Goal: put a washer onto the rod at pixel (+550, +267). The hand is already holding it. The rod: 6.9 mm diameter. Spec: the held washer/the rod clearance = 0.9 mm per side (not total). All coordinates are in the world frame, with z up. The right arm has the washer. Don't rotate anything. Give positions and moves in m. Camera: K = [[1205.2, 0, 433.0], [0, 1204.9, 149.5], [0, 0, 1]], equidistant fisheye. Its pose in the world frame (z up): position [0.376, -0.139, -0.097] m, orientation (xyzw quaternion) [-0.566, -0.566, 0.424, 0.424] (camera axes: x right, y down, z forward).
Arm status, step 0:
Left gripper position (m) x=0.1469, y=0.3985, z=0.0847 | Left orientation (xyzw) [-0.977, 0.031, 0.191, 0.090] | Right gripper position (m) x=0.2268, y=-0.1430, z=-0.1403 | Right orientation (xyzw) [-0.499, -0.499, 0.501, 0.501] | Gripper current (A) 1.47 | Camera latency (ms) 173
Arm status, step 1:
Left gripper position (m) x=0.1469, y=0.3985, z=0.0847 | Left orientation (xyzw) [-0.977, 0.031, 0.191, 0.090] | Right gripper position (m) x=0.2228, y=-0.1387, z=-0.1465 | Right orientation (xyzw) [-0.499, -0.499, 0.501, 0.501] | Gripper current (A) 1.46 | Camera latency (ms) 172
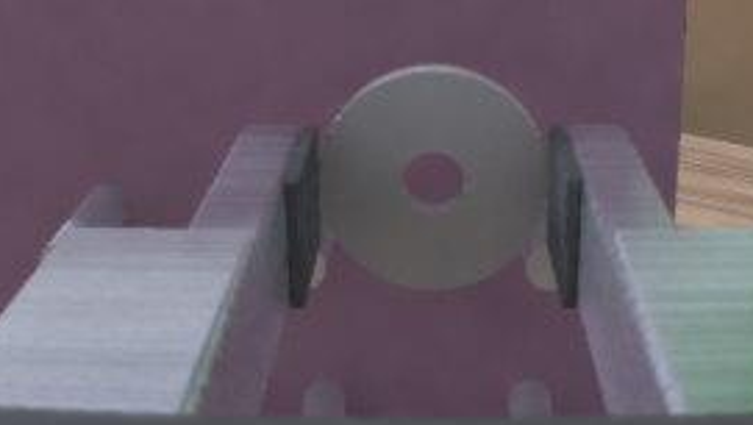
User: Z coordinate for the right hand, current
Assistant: -0.1465 m
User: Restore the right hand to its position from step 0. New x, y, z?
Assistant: x=0.2268, y=-0.1430, z=-0.1403
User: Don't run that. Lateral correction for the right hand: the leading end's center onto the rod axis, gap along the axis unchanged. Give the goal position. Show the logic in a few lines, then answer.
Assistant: Now at x=0.2228, y=-0.1387, z=-0.1465
Move by x=0.0000, y=0.0166, z=-0.0146
x: 0.2228 + 0.0000 = 0.2228
y: -0.1387 + 0.0166 = -0.1221
z: -0.1465 - 0.0146 = -0.1611
Final answer: x=0.2228, y=-0.1221, z=-0.1611
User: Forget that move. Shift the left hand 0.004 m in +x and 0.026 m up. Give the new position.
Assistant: x=0.1509, y=0.3985, z=0.1107
